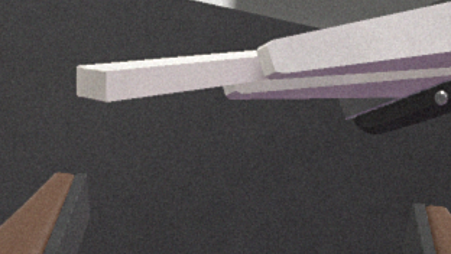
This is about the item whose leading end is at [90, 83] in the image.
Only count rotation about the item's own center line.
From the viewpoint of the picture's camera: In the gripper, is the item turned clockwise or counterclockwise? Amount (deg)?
clockwise, 27°
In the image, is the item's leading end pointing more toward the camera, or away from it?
toward
